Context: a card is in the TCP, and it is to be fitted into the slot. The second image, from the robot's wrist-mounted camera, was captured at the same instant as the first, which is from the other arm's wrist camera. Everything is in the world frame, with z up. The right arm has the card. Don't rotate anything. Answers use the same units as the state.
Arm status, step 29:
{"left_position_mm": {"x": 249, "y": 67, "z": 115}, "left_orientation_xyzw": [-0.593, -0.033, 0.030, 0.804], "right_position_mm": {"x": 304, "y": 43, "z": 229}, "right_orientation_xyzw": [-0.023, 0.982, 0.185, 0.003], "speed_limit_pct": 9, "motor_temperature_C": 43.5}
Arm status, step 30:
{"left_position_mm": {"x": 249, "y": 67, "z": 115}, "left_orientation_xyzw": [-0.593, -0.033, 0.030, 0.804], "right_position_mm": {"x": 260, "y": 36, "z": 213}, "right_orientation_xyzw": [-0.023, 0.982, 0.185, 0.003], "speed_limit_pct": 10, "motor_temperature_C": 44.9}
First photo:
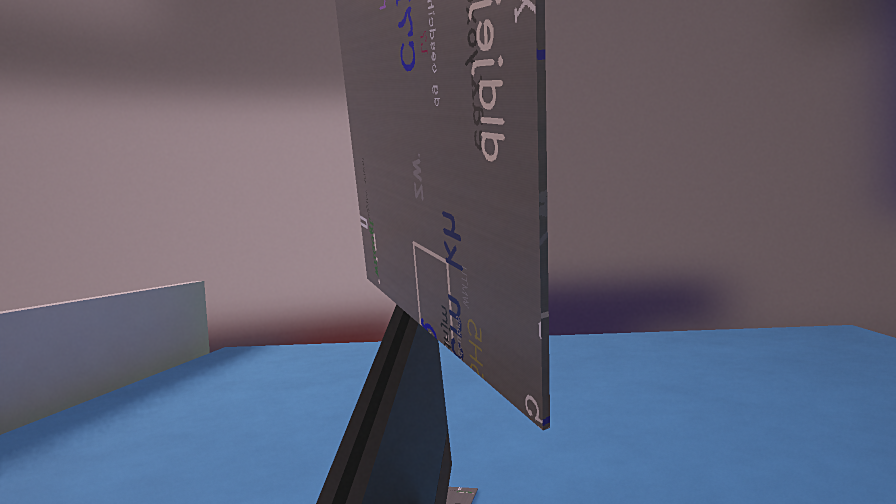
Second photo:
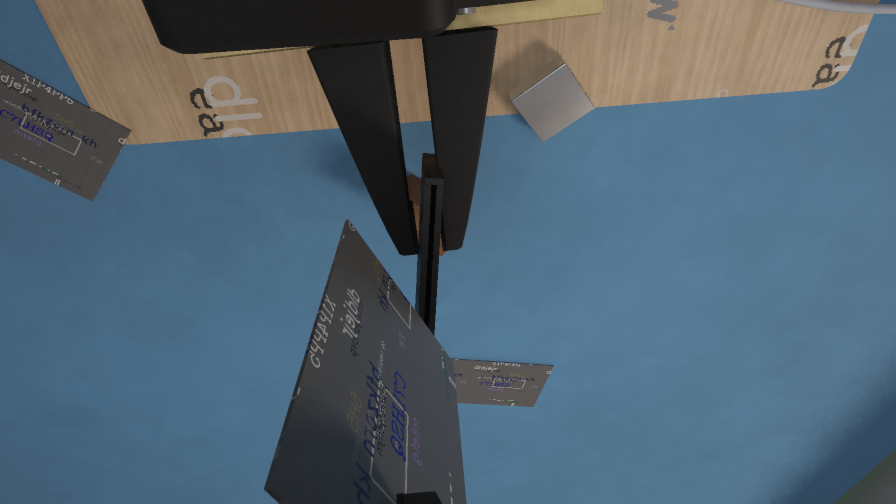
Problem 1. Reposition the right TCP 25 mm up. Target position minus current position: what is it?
{"x": 0, "y": 0, "z": 25}
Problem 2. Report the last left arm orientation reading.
[-0.593, -0.033, 0.030, 0.804]
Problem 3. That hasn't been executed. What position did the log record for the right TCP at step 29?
{"x": 304, "y": 43, "z": 229}
